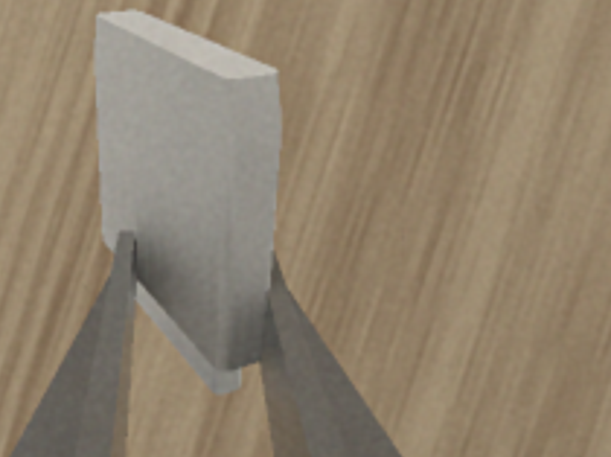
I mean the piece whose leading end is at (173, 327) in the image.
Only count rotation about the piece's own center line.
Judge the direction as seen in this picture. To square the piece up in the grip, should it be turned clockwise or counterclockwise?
clockwise
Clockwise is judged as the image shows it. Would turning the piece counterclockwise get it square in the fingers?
no
